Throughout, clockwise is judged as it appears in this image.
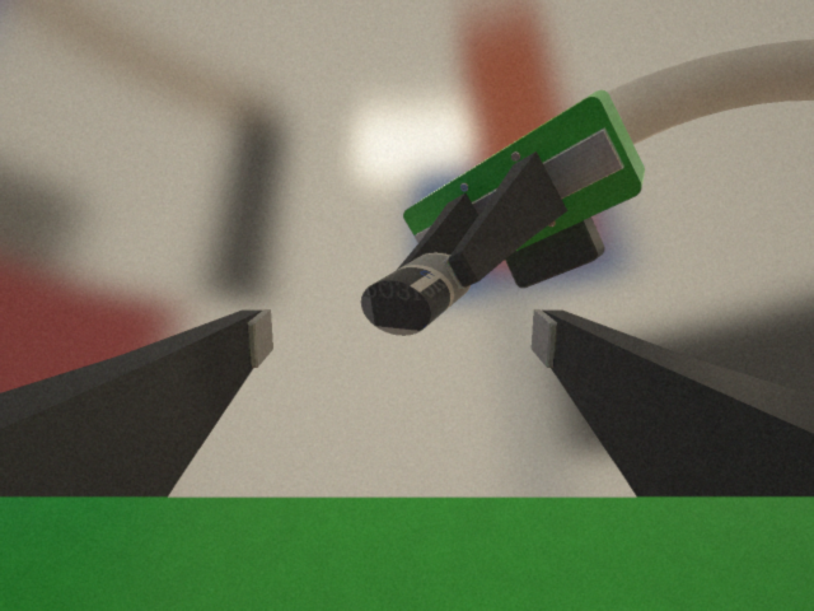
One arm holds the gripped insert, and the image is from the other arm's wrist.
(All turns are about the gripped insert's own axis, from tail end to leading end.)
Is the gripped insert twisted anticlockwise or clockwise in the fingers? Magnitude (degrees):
24° clockwise
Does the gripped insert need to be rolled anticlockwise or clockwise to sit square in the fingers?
anticlockwise
